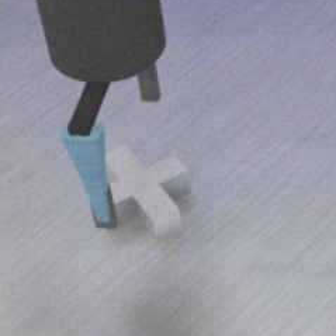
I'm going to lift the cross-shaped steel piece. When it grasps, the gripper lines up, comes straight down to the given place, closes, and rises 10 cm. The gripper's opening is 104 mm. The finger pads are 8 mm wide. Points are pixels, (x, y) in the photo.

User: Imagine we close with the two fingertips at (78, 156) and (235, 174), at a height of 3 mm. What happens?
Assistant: A finger catches its edge, and pushes it aside.
